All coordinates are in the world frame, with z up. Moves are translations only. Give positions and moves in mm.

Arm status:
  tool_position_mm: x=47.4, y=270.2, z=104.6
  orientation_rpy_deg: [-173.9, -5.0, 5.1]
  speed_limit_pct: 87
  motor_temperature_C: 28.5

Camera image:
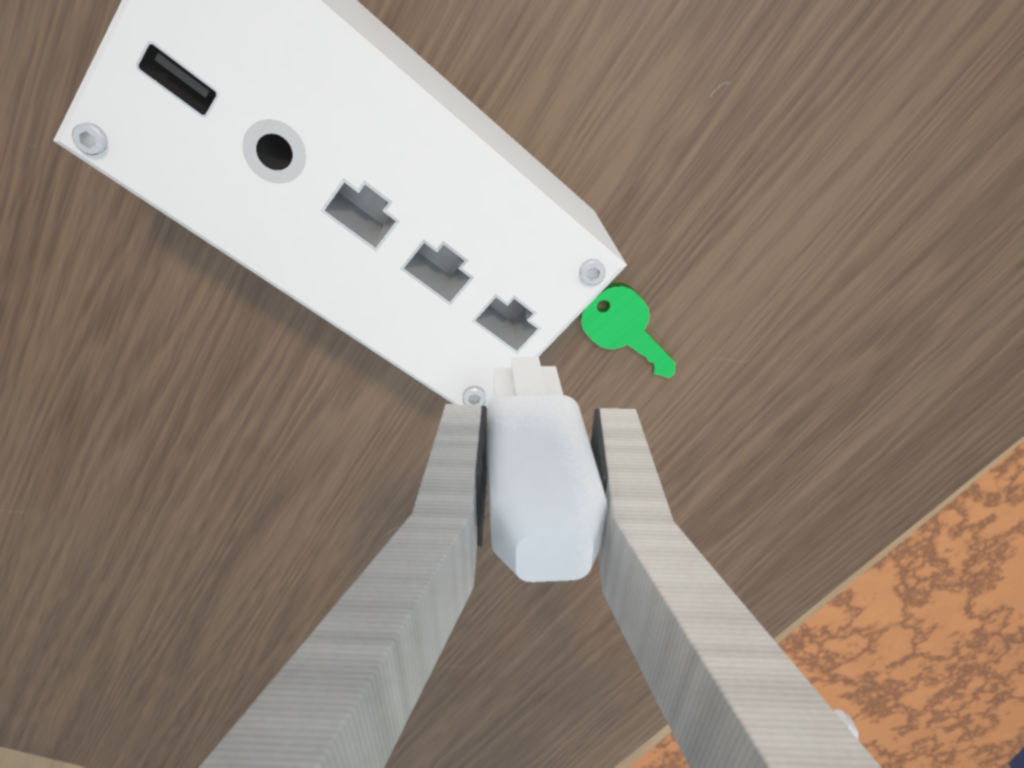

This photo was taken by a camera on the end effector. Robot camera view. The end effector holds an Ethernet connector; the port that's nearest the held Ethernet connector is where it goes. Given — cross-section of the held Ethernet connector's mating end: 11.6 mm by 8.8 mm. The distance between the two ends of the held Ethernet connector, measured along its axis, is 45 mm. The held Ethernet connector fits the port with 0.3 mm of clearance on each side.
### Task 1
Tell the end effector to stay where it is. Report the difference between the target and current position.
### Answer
x=0.0, y=0.0, z=0.0
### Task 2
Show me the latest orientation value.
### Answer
[-173.9, -5.0, 5.1]
